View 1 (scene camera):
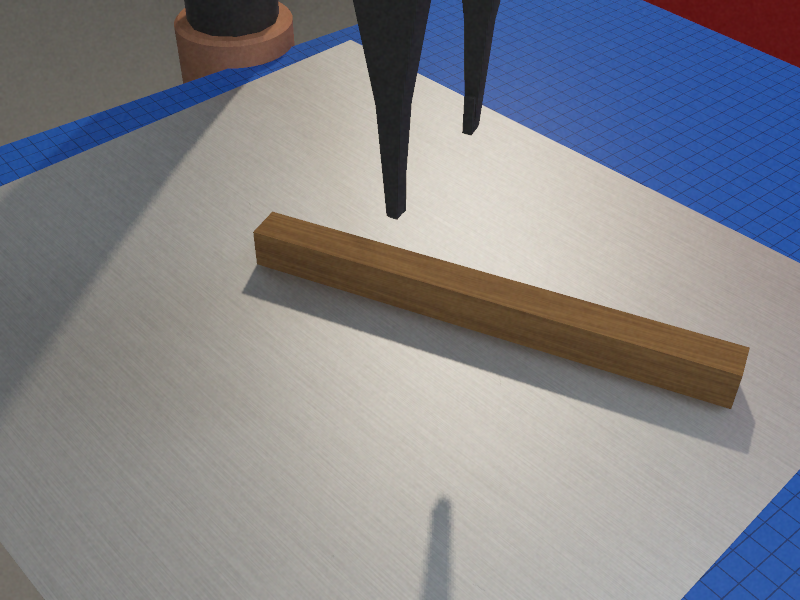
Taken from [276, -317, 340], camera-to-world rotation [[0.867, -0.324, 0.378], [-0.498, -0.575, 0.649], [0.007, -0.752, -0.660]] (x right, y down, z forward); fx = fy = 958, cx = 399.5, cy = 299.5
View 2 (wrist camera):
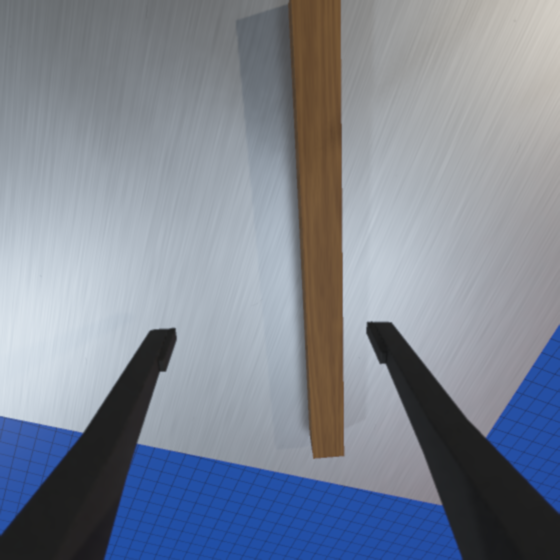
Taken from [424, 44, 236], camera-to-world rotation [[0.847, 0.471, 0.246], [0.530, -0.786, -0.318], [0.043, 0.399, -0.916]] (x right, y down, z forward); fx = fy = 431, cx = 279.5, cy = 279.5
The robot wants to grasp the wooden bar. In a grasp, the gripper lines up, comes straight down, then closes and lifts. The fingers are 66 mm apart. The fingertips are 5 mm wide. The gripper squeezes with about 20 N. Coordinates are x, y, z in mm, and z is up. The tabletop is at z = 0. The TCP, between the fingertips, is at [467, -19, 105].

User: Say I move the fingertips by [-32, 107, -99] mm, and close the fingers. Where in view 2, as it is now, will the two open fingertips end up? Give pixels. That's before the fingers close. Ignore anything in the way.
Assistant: [257, 18] and [399, 17]

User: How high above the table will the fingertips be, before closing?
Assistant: 6 mm

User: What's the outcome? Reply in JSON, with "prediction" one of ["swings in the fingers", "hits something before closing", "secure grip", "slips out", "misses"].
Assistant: {"prediction": "secure grip"}

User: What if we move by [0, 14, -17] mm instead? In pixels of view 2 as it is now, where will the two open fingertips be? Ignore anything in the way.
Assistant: [202, 280] and [377, 275]

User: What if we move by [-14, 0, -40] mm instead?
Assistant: [162, 268] and [318, 264]

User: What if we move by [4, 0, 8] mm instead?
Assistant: [184, 351] and [381, 344]

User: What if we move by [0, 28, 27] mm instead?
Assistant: [206, 306] and [449, 299]
